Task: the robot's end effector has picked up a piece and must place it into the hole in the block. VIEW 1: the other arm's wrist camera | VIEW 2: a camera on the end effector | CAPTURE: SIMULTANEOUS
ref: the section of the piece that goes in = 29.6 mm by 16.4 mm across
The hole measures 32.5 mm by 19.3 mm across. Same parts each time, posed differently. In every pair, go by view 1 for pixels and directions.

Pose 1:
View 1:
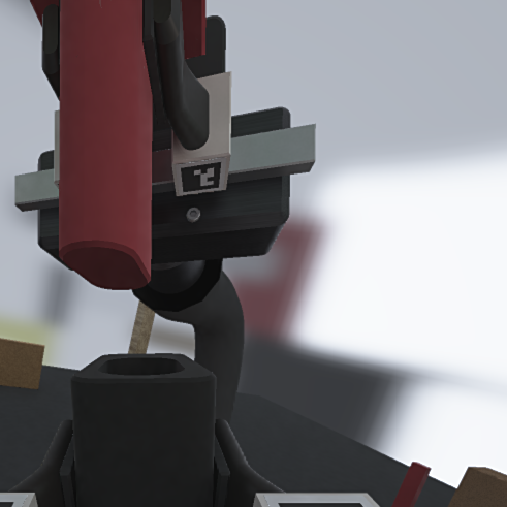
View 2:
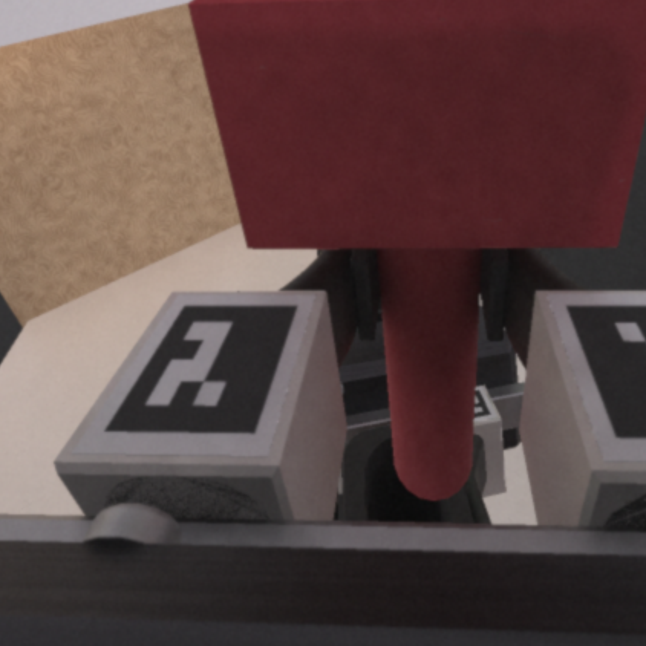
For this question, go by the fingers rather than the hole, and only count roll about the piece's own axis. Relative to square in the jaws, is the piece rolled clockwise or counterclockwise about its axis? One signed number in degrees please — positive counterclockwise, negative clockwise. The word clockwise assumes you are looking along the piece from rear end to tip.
0.0

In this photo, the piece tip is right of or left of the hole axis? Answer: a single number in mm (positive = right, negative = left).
-7

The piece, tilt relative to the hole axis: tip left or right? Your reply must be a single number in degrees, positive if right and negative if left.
-1.6
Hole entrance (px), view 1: [141, 364]
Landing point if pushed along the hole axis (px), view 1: [112, 365]

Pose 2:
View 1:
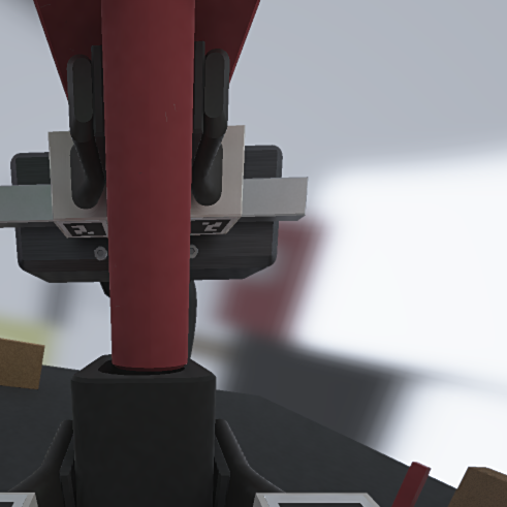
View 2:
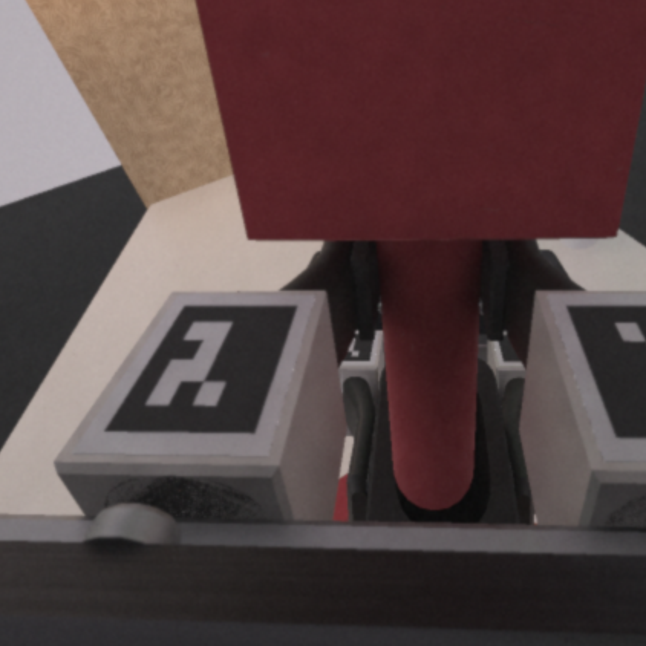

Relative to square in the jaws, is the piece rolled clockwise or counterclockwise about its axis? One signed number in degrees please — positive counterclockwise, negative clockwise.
0.0

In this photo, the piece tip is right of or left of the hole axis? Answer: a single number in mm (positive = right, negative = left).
2

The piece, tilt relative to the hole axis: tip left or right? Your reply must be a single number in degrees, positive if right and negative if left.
-0.1
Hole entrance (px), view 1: [141, 364]
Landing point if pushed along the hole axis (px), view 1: [148, 365]

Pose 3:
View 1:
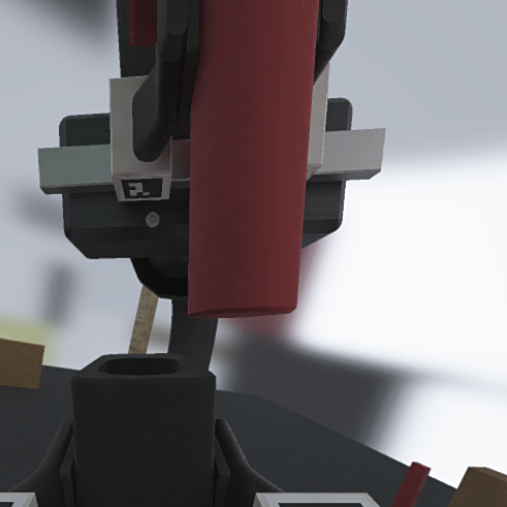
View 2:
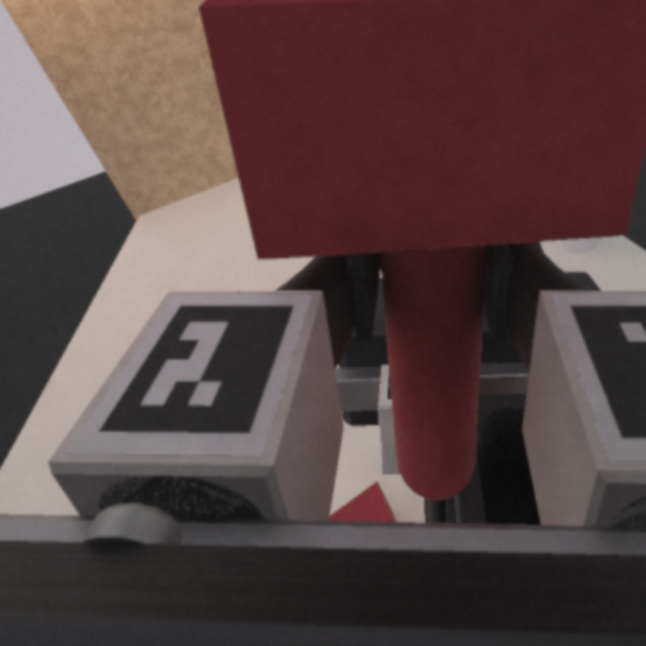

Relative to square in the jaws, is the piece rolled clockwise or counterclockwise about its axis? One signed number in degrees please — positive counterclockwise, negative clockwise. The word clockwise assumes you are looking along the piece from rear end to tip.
5.0

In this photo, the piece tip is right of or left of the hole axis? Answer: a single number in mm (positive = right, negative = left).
21

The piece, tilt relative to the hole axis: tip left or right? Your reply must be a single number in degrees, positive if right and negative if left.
0.0
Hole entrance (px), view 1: [141, 364]
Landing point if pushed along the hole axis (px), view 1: [231, 367]

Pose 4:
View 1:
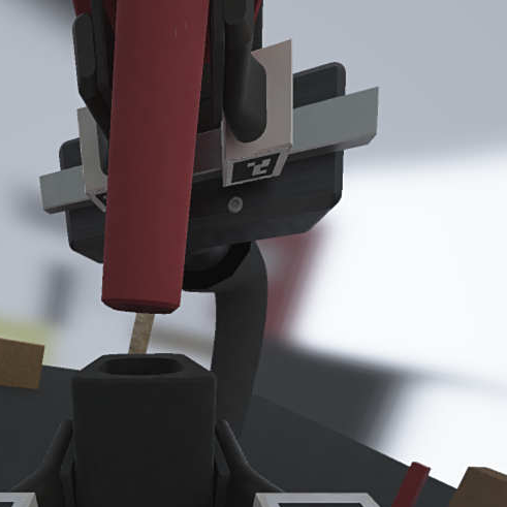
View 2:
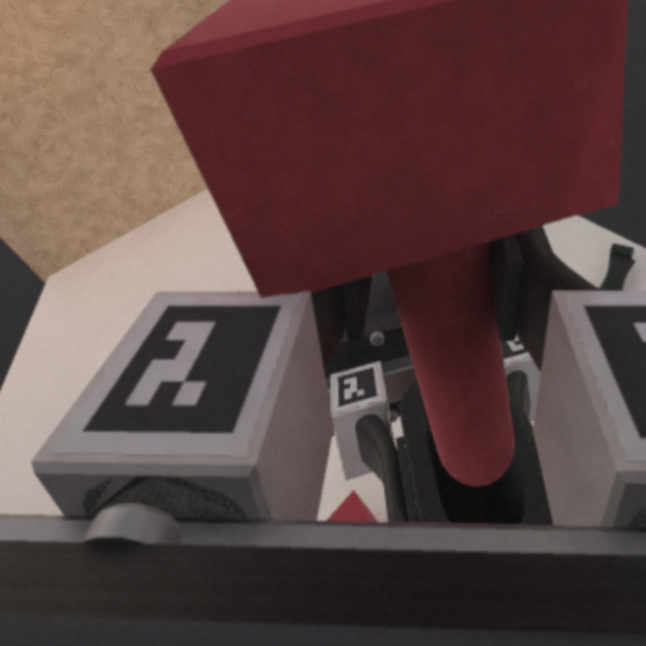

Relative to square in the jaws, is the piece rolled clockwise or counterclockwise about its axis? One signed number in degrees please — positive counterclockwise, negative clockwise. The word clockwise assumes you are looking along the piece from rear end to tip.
12.9

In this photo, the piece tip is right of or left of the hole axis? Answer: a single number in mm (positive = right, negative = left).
0

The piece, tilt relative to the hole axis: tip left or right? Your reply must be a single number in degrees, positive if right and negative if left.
-5.0
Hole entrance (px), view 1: [141, 364]
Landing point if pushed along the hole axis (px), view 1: [141, 365]

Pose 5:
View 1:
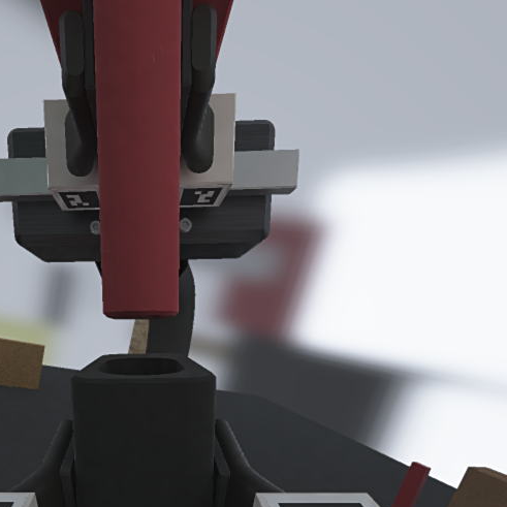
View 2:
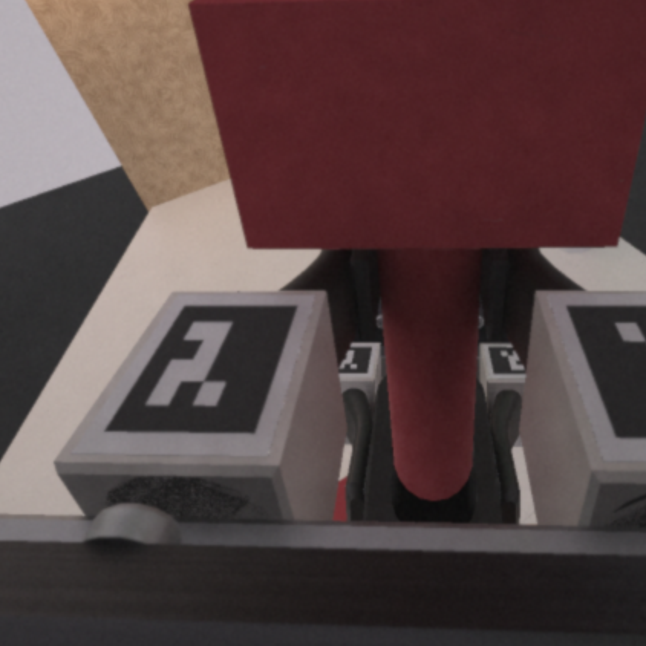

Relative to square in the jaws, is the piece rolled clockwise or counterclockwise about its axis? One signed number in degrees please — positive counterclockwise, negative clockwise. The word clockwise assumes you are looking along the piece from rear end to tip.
0.0

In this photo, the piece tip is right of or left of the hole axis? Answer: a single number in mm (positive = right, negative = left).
0

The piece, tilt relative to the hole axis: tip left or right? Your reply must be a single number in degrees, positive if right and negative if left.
0.0
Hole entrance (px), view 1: [141, 364]
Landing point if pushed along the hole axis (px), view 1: [141, 364]
